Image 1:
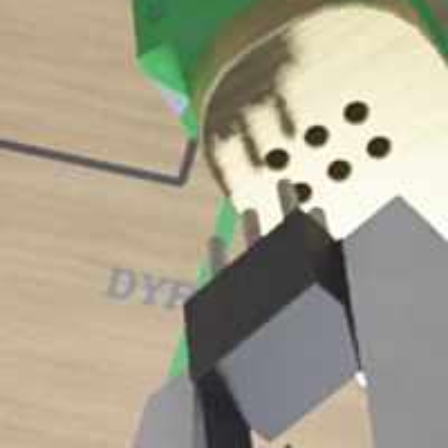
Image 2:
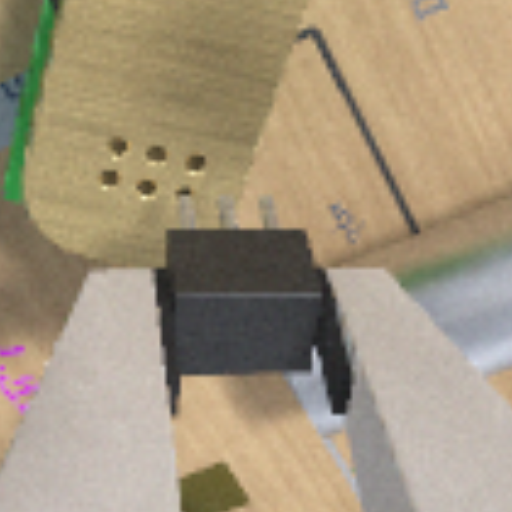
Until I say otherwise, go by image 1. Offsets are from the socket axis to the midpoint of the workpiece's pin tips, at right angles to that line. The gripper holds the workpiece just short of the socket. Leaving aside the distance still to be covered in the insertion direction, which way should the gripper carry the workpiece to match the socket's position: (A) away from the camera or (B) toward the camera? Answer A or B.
B
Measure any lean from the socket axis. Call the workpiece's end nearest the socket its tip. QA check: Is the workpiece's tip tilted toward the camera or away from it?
The tip is tilted 4° toward the camera.
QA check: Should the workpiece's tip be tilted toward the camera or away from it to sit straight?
The tip should be tilted 4° away from the camera.
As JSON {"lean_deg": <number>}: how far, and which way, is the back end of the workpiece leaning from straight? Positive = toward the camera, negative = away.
{"lean_deg": -4}
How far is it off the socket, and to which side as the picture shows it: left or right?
9 mm to the left
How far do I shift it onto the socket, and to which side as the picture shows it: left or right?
9 mm to the right
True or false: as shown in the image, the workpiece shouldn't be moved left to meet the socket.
True
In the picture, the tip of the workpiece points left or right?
right
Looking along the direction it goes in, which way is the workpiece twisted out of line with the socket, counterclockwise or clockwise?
It's twisted 13° counterclockwise out of line.
